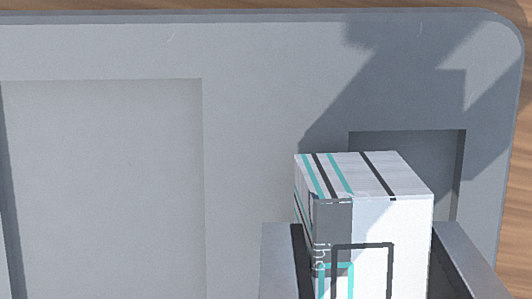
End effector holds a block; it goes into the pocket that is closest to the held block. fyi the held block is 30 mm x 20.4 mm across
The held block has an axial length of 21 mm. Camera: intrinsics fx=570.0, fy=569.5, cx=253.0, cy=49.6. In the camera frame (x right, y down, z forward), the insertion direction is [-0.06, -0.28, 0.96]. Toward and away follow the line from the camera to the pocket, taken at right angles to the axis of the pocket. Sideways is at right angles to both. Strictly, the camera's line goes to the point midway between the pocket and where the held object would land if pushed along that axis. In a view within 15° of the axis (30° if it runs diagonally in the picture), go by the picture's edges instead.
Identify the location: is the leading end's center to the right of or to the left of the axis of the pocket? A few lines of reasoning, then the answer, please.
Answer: Leading end at (342, 220), pocket at (401, 204)
Gap along the axis ≈ 4.8 mm
Pushed straight in, it lands at (338, 207)
Its miss has a component of 59.3 px to the left
Scale that way ≈ 4.7 px/mm
Offset = 59.3 / 4.7 = 12.6 mm
=> Left

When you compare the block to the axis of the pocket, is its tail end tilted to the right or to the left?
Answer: Right

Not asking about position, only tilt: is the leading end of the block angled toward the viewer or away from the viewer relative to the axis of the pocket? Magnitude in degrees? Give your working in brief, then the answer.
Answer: Leading end at (342, 220)
20 mm back along its center line: (370, 278)
If it were straight, that would be at (367, 286)
The difference has a component of 6.1 px toward the viewer
At about 4.9 px/mm, that's 6.1 / 4.9 = 1.2 mm
Its tail end leans asin(1.2 / 20) = 3° that way, so its leading end points away from the viewer
=> 3 degrees away

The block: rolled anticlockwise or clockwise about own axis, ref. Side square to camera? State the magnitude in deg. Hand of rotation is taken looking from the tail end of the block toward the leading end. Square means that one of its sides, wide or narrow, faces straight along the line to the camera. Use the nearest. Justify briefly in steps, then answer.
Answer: Across its leading end, its midline runs from (296, 222) to (388, 218)
Square to the camera, that would run from (300, 240) to (385, 200)
So it's rolled about 25° clockwise
=> 25 degrees clockwise

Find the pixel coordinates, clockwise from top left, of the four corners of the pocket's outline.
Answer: (348, 131), (466, 128), (450, 270), (340, 274)

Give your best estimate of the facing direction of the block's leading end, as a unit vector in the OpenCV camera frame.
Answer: [-0.08, -0.20, 0.98]

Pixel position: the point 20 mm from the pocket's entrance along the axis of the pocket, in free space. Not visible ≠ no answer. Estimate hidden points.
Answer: (435, 263)

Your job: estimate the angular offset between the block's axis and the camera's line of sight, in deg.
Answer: 31
